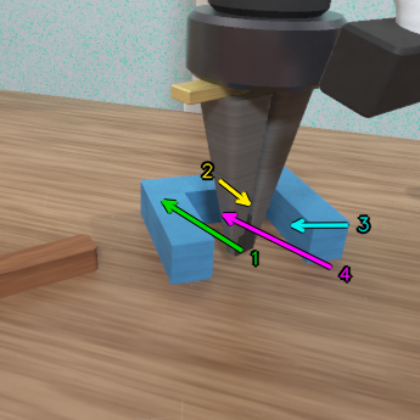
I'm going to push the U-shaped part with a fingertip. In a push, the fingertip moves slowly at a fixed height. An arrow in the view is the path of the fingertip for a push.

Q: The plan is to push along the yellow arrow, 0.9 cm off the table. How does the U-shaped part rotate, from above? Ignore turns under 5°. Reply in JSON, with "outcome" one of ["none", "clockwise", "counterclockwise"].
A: {"outcome": "clockwise"}
